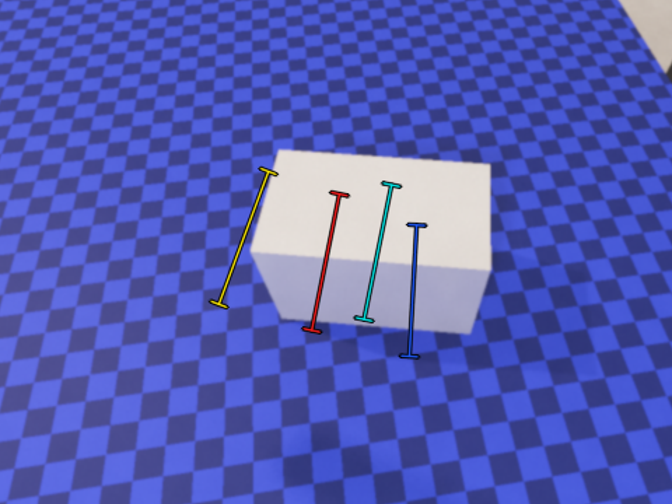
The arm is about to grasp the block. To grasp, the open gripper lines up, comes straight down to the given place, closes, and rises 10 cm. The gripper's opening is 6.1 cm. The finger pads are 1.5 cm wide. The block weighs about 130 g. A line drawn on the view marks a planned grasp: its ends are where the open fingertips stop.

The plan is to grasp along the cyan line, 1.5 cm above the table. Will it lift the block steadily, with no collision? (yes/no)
yes
